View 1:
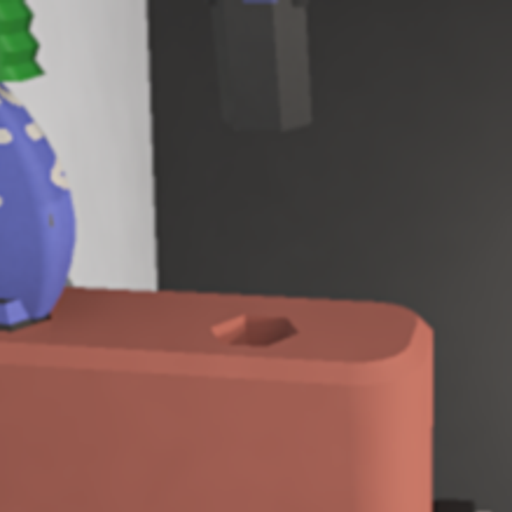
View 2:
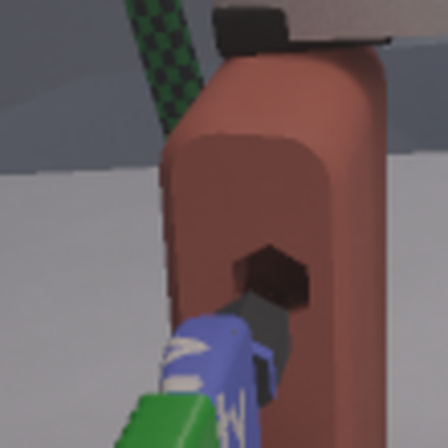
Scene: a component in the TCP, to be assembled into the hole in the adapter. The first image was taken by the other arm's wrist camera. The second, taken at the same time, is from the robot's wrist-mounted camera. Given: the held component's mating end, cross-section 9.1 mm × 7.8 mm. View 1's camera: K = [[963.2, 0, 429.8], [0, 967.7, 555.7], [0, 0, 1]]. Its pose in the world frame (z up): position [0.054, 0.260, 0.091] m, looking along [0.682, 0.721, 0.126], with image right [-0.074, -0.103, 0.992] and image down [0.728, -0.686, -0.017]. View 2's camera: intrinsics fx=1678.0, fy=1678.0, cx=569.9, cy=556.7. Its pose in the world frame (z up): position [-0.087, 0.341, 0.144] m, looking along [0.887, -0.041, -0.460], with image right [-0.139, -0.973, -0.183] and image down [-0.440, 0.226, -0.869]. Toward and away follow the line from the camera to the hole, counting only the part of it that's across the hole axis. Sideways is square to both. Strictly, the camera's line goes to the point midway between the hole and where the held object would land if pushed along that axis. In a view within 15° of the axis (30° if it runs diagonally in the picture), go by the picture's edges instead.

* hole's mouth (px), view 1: (254, 330)
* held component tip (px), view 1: (267, 123)
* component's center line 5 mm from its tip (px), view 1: (262, 68)
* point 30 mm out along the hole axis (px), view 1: (226, 37)
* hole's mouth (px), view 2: (271, 285)
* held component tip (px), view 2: (254, 329)
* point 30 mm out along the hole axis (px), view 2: (225, 390)
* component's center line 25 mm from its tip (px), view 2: (210, 432)
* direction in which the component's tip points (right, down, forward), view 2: [0.01, -0.51, 0.86]
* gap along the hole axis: 22.6 mm
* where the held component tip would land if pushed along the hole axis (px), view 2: (286, 254)
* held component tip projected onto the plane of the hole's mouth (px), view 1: (284, 338)
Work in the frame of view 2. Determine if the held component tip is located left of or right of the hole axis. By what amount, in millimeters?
right, 0.2 mm
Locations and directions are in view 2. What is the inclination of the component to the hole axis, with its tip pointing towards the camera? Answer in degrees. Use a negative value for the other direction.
0.0
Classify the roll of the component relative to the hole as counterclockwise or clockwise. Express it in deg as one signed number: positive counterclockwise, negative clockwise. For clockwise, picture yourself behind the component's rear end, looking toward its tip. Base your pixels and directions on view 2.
2.9
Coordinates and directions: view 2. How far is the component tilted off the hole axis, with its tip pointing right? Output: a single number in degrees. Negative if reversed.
0.0
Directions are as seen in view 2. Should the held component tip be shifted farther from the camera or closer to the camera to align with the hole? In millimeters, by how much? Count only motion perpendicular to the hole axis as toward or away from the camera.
farther, 4.5 mm
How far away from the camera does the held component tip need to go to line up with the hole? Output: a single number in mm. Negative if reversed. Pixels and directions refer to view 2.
4.5
